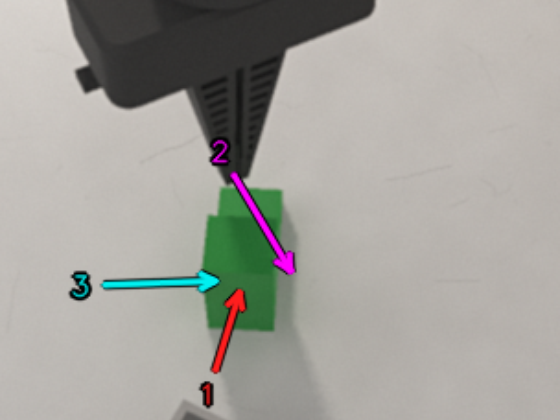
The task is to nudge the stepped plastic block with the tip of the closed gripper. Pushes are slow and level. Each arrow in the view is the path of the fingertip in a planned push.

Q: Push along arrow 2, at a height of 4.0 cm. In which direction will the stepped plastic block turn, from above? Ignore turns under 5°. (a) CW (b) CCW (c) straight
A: a

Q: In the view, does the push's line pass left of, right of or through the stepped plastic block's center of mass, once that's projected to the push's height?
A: Right of it

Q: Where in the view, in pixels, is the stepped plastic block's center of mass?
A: (243, 264)

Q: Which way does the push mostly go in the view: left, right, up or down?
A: down

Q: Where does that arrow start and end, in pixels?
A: From (233, 174) to (290, 270)
